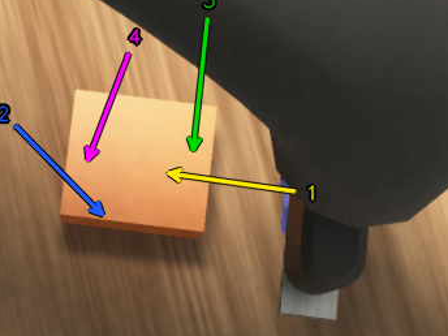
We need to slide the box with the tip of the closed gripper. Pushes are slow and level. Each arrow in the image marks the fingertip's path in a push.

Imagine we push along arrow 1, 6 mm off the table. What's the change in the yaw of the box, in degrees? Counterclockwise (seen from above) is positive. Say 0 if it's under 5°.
0
